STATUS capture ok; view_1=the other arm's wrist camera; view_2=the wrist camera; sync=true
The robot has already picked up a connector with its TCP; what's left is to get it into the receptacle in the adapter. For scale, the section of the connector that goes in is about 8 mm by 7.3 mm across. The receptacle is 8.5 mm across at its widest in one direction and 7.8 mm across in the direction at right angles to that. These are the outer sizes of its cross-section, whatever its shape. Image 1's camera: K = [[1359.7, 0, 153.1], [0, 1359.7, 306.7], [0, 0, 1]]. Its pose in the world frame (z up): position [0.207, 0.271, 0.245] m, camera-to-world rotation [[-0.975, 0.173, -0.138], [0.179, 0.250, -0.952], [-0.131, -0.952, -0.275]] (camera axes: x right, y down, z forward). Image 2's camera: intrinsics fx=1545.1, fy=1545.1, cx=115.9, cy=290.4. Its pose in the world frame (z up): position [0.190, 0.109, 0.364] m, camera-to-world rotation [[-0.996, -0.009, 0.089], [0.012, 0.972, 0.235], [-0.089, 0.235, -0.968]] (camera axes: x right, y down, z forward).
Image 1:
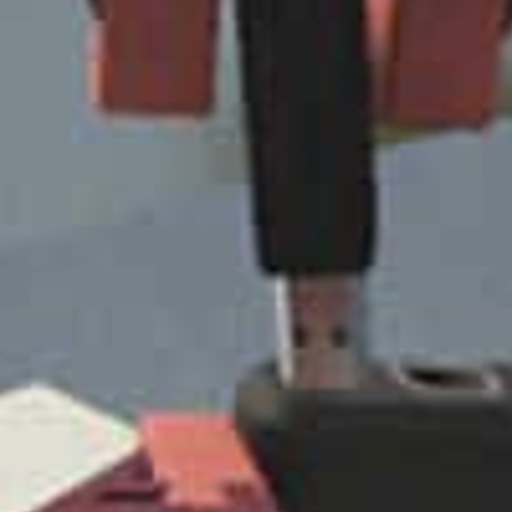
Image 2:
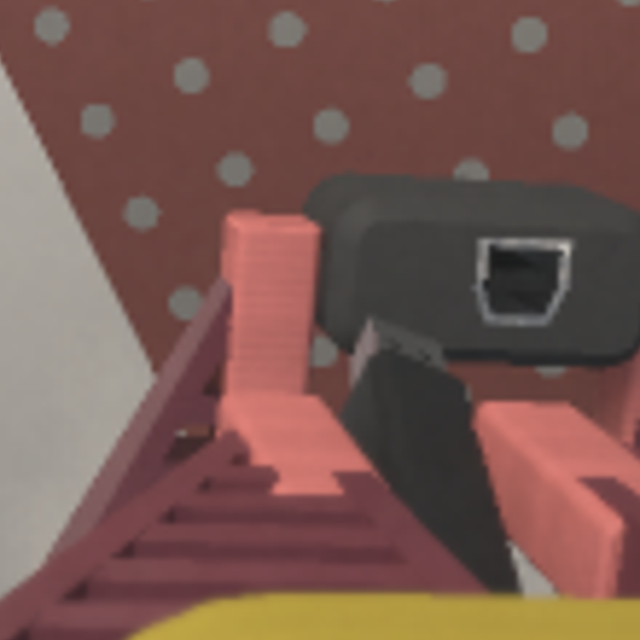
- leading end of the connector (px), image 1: [326, 374]
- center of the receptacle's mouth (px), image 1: [447, 379]
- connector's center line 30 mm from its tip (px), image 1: [306, 57]
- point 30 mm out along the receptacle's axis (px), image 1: [482, 78]
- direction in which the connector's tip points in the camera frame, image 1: [0.11, 0.91, 0.40]
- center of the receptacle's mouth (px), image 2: [521, 281]
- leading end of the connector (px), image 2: [390, 357]
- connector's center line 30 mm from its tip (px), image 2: [415, 494]
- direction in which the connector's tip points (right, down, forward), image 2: [0.09, -0.37, 0.93]
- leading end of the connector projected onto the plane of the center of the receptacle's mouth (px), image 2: [383, 350]
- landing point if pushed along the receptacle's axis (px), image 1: [324, 402]
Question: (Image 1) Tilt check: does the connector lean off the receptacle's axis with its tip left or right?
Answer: right
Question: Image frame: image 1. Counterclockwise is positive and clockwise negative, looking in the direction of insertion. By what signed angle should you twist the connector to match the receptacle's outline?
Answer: +18°
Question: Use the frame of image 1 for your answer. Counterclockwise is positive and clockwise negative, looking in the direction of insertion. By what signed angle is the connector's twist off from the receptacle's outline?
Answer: -18°
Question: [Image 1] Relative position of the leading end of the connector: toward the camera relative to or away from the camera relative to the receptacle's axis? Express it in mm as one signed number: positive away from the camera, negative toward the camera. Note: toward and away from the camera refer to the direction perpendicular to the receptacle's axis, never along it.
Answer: -12
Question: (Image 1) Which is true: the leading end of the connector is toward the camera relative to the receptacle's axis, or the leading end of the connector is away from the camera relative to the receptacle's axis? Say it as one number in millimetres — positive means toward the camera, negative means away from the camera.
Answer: 12
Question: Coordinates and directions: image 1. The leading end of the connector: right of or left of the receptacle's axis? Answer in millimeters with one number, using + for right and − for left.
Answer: -11
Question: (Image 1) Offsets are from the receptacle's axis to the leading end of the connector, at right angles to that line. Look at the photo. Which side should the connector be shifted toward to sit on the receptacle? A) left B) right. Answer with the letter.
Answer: B
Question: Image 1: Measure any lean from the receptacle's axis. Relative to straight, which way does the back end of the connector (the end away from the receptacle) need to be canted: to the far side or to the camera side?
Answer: Far side
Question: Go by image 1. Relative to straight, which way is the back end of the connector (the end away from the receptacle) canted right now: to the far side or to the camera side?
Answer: Camera side
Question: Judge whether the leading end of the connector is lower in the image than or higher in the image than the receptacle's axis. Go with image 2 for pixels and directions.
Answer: lower
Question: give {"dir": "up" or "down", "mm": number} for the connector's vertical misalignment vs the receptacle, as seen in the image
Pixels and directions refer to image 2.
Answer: {"dir": "down", "mm": 7}
